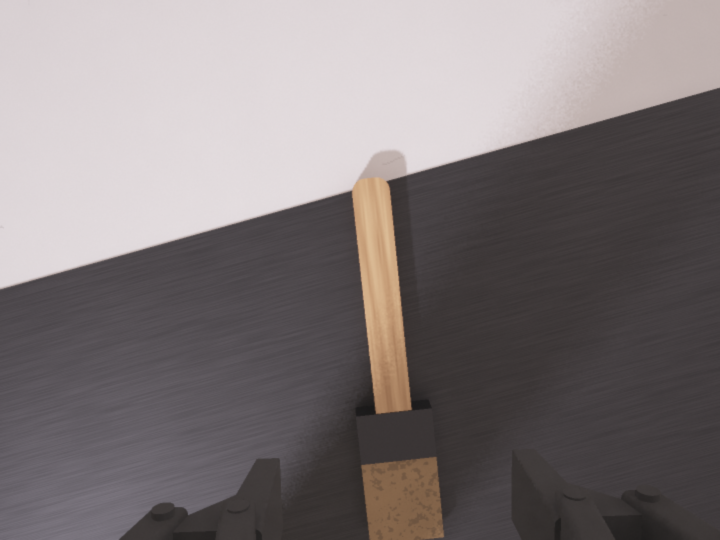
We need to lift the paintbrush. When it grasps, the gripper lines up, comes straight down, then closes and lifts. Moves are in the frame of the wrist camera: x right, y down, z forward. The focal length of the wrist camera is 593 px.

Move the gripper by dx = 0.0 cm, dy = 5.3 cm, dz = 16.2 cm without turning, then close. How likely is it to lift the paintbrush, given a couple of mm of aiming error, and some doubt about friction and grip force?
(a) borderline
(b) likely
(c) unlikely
c

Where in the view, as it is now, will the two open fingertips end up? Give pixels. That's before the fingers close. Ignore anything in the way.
(322, 478) and (432, 474)

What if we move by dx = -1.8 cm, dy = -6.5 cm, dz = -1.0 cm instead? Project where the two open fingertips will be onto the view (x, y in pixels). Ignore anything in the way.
(198, 231) and (445, 223)
